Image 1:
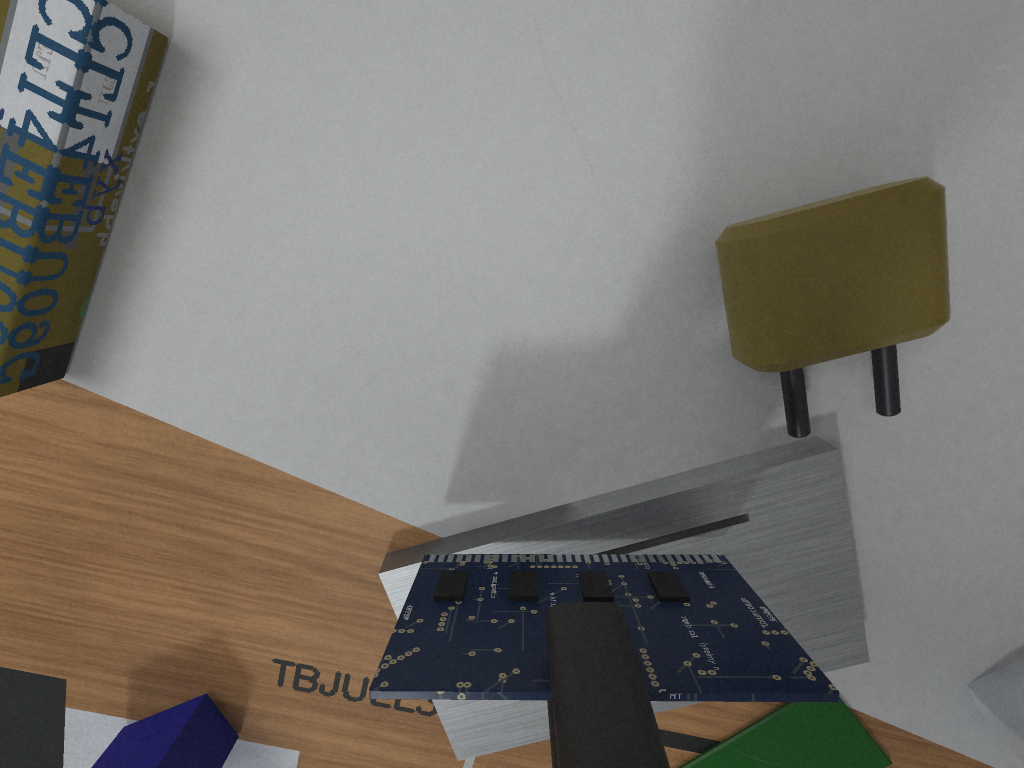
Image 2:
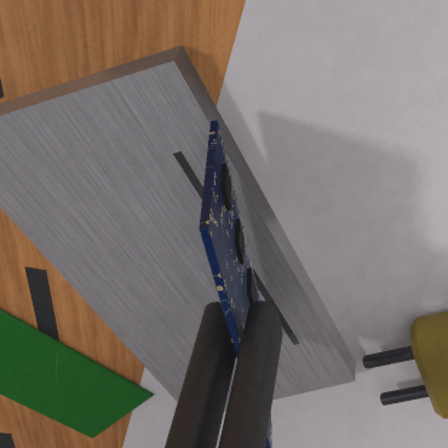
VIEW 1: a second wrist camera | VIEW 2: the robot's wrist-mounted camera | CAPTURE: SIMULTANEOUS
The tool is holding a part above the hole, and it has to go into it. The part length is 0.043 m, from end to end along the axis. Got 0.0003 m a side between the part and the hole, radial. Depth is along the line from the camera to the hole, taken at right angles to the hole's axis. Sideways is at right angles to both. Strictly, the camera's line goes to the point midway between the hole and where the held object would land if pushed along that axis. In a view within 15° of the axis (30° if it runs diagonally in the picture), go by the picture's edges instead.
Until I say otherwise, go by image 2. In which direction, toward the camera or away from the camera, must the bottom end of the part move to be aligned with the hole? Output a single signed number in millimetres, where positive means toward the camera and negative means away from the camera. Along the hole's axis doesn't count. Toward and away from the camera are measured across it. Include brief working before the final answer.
Image 2: leading end at [244, 244], hole at [245, 261]
Image 1: leading end at [573, 557], hole at [606, 554]
Let g be the gap along the axis, d the offset away from image 2's camera, and s the offset to the right in image 2
s ≈ -1.1 mm
In image 2 it looks -4.0 mm out along the axis: 0.64 g + 0.77 d = -4.0
In image 1 it looks -7.2 mm across the axis (right is positive): 0.78 d + 0.62 s = -7.2
Solving: g = 3.8 mm, d = -8.4 mm
Answer: -8.4
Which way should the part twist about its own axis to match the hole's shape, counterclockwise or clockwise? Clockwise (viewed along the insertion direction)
Counterclockwise
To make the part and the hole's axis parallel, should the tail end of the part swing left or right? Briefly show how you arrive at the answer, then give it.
Leading end at [244, 244]
30 mm back along its center line: [242, 321]
If it were straight, that would be at [224, 324]
The difference has a component of 16.7 px right
At about 4.67 px/mm, that's 16.7 / 4.67 = 3.6 mm
Its tail end leans asin(3.6 / 30) = 7° that way, so its leading end points left
Answer: Left
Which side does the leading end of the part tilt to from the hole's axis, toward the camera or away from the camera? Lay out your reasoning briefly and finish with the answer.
If it were straight, the part would be seen about 38° from end-on
It's seen about 34° from end-on
Its tail end leans 38 - 34 = 4° toward the camera, so its leading end points away from the camera
Answer: Away
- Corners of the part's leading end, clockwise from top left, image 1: [430, 553], [717, 554], [716, 560], [430, 560]
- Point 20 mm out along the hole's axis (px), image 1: [624, 614]
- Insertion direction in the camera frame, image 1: [-0.01, -0.26, 0.97]
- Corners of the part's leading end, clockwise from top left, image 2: [212, 125], [219, 125], [268, 335], [263, 336]
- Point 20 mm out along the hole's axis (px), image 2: [233, 311]
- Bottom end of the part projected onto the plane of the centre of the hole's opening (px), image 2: [246, 236]
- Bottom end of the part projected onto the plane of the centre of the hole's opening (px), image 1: [571, 547]
